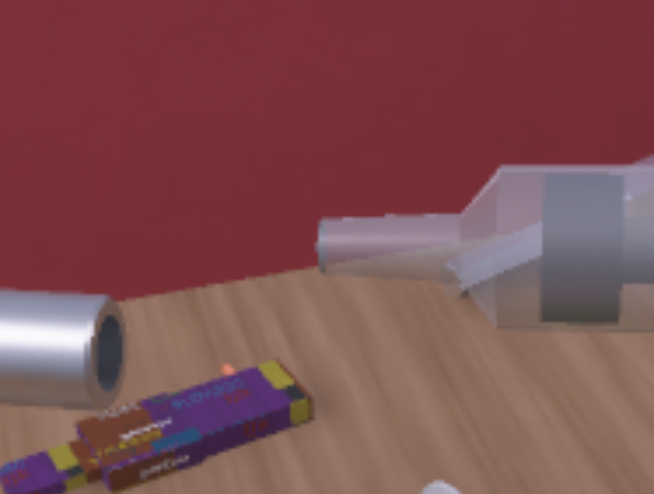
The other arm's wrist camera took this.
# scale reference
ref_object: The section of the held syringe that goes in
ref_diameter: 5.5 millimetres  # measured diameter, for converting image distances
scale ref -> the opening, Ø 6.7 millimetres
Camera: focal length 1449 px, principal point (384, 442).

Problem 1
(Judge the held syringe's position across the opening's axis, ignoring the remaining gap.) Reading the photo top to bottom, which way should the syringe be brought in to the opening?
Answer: Toward the bottom

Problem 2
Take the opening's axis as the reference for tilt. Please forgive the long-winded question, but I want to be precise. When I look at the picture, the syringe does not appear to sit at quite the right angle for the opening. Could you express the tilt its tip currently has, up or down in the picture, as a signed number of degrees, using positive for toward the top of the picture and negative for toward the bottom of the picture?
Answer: -2°

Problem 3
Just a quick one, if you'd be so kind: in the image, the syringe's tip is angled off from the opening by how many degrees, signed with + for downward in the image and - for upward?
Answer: +2°

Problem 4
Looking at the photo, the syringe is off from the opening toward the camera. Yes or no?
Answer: Yes

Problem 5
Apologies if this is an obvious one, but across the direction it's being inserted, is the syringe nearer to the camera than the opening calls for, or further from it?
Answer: nearer
